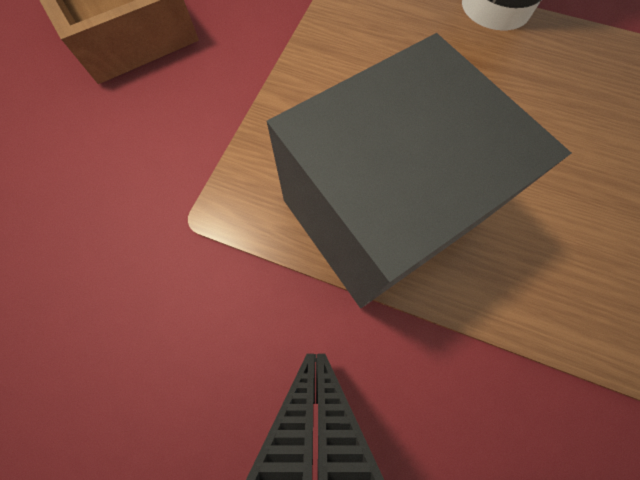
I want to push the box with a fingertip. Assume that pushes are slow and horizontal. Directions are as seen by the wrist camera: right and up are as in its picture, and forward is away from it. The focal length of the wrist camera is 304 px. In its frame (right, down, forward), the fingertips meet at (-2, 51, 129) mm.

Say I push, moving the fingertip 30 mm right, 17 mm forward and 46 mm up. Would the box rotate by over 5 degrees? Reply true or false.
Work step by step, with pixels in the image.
The push goes from (316, 359) to (378, 249).
In the image, it goes mostly up.
The center of mass is at (395, 182). Projected to the push's height, it's at (386, 200).
The push's line passes right of the center of mass.
Pushing up, right of the center of mass, turns it counterclockwise.
Answer: true
